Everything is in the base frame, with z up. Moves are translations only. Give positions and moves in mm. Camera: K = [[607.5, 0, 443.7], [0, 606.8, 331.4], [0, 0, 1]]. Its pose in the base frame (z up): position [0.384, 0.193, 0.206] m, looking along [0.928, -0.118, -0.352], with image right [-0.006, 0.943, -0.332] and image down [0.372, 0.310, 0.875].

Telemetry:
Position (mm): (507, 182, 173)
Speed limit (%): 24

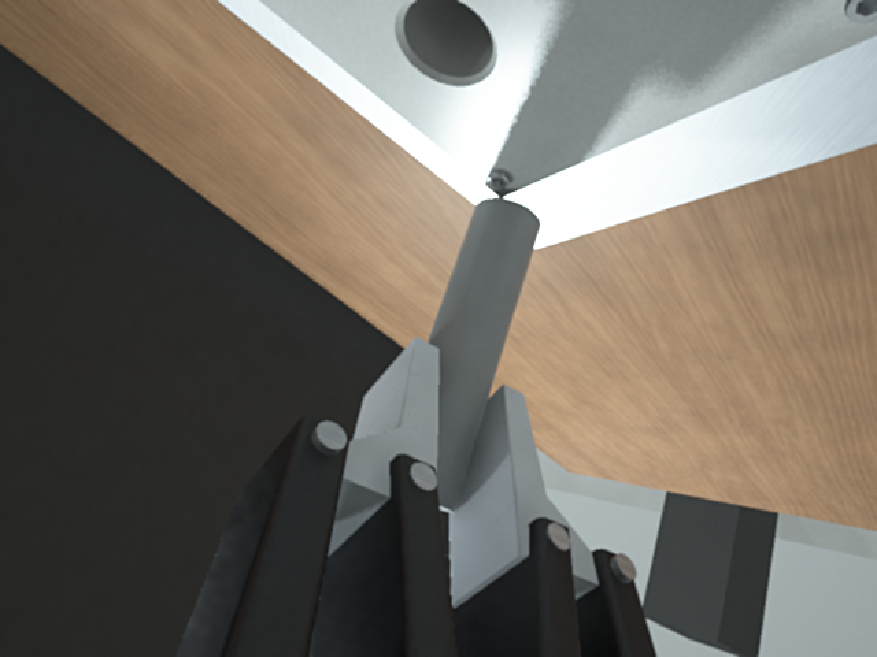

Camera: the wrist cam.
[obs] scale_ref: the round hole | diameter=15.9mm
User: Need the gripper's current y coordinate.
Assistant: 182
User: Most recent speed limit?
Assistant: 24%
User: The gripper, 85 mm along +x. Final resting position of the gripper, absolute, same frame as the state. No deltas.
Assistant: (592, 182, 173)
